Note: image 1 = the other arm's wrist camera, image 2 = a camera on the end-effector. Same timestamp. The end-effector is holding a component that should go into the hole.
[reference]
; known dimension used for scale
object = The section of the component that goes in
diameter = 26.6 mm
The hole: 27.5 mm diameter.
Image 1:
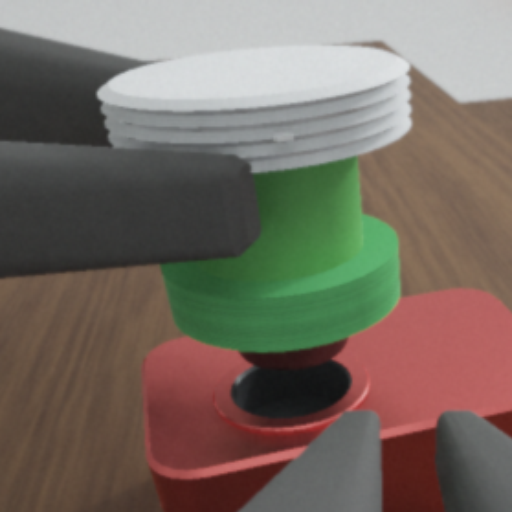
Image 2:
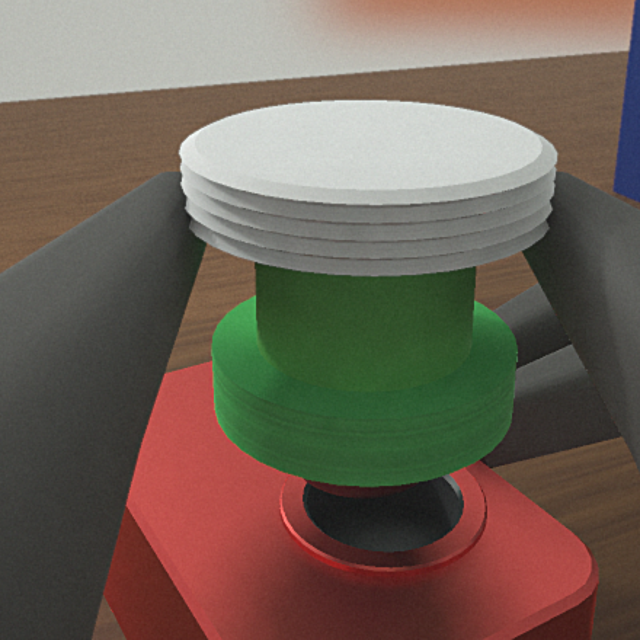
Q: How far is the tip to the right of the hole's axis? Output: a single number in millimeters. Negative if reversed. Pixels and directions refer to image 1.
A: 2
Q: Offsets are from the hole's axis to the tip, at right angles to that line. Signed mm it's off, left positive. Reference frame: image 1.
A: -2 mm
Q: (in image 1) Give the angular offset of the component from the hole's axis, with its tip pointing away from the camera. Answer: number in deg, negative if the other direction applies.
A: 0.0
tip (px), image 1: (293, 343)
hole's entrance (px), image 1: (291, 384)
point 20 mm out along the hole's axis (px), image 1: (279, 307)
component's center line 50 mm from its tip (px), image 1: (261, 113)
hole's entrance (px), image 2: (382, 496)
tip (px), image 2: (361, 453)
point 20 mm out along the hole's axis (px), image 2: (385, 400)
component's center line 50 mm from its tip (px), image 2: (366, 185)
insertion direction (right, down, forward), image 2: [0.00, 0.94, 0.34]
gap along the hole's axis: 9 mm
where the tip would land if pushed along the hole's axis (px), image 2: (360, 495)
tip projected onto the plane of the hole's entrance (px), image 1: (298, 375)
